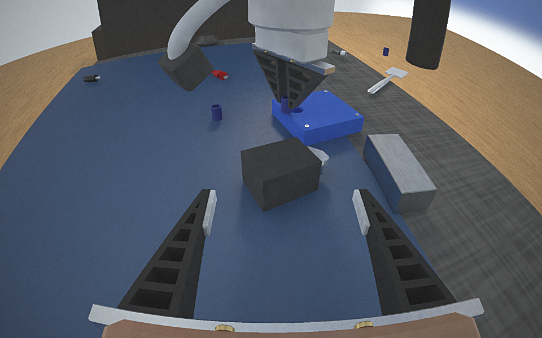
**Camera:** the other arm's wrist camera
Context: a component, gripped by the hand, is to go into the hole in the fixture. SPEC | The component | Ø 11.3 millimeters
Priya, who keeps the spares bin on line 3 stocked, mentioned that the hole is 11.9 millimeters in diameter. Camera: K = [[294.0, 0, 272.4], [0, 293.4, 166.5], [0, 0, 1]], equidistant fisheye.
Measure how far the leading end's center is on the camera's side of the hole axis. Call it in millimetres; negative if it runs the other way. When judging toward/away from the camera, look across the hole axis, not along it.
+9
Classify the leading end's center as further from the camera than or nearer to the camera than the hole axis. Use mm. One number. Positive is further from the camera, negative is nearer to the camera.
-9
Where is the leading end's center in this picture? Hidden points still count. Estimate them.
(286, 111)
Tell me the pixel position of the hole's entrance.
(296, 109)
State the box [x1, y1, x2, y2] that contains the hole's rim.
[290, 106, 302, 112]
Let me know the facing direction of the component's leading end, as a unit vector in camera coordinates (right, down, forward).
[-0.01, 0.77, 0.64]
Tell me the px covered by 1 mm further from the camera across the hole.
0.5
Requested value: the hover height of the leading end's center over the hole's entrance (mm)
3
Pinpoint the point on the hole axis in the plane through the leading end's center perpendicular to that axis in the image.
(296, 107)
